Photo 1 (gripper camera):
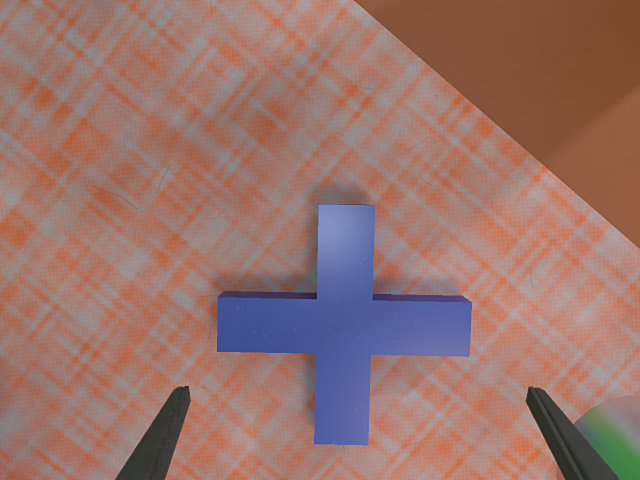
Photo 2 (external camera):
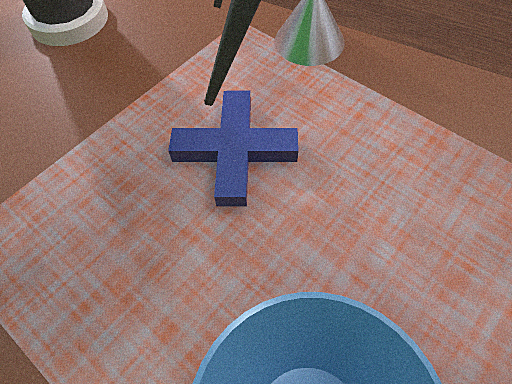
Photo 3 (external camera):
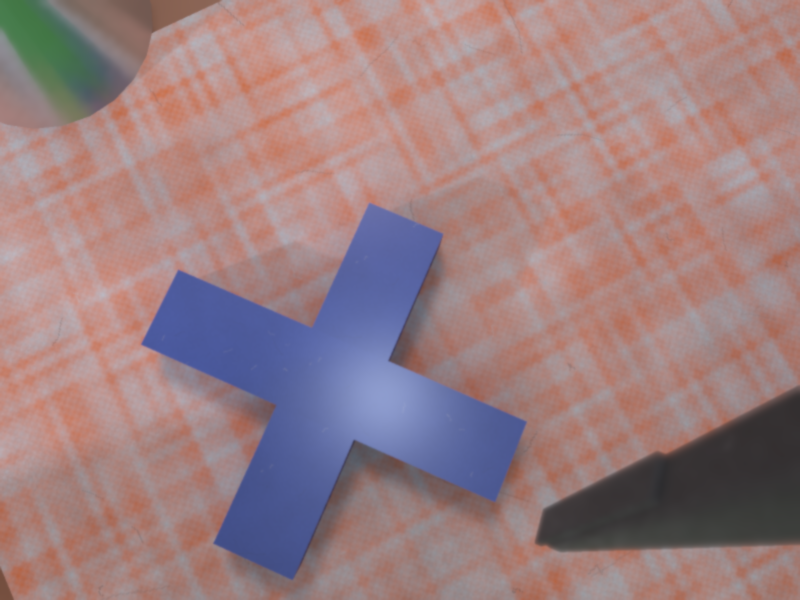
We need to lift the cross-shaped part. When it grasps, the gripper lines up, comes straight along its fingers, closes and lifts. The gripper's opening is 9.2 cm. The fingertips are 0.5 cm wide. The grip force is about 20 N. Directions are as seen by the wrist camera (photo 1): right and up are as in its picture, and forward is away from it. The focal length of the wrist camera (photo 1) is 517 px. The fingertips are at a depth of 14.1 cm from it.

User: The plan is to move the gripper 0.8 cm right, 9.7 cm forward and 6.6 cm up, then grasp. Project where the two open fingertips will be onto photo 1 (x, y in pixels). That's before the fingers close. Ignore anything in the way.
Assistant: (260, 186) and (459, 186)

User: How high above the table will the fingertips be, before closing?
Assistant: 1.0 cm

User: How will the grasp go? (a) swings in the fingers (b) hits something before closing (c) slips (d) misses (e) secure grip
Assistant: d

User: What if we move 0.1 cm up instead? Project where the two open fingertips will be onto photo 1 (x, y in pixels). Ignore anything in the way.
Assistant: (190, 388) and (526, 389)
